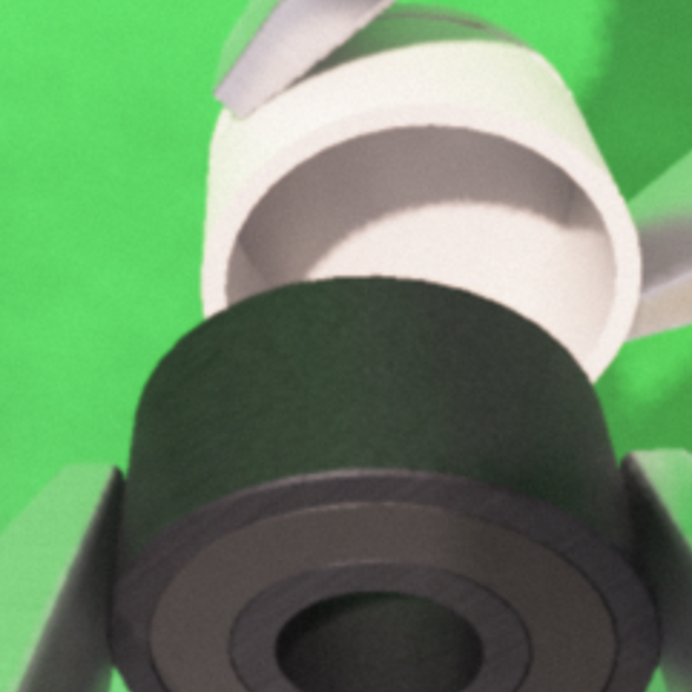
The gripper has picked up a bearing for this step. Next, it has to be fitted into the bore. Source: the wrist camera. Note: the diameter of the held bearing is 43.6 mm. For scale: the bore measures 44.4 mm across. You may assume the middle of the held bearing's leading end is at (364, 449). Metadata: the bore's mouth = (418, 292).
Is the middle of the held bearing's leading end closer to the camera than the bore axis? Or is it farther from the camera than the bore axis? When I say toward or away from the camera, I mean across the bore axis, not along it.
closer
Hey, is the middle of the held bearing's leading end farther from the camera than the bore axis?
no
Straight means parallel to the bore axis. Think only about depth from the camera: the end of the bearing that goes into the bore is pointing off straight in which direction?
Toward the camera
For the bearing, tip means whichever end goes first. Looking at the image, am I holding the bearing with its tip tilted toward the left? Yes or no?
No
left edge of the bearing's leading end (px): (138, 466)
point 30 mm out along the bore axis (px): (457, 494)
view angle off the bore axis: 38.2°
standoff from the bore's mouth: 27.6 mm
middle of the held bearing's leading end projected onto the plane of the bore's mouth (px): (345, 270)
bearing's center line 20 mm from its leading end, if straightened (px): (385, 637)
